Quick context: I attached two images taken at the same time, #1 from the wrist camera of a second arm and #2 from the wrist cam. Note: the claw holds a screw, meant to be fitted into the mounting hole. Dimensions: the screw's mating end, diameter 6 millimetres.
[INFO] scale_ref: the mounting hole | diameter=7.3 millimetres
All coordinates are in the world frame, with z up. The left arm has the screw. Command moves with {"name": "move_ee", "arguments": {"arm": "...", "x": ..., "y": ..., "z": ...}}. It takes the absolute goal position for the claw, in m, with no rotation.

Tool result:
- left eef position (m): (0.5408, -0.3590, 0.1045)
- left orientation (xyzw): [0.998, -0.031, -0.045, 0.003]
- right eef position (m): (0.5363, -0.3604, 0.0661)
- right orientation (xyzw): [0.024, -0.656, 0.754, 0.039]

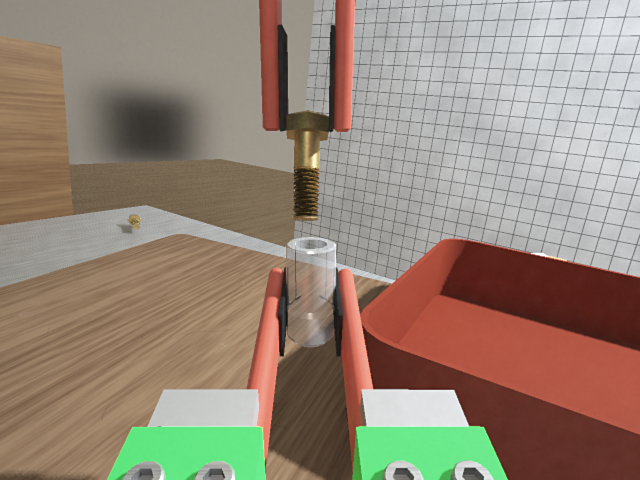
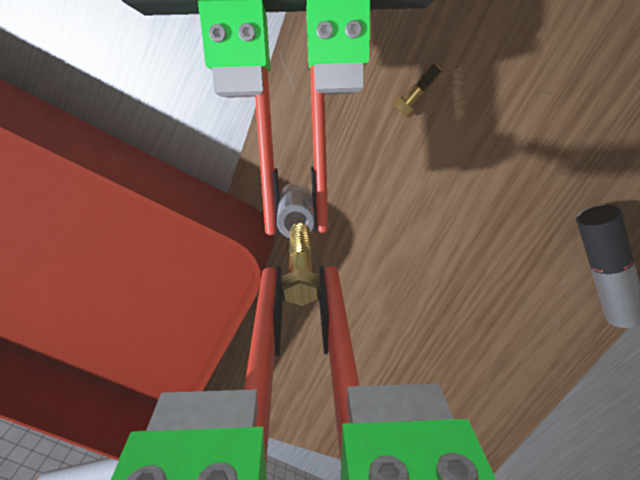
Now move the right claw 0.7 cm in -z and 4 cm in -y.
{"name": "move_ee", "arguments": {"arm": "right", "x": 0.5363, "y": -0.4004, "z": 0.0591}}
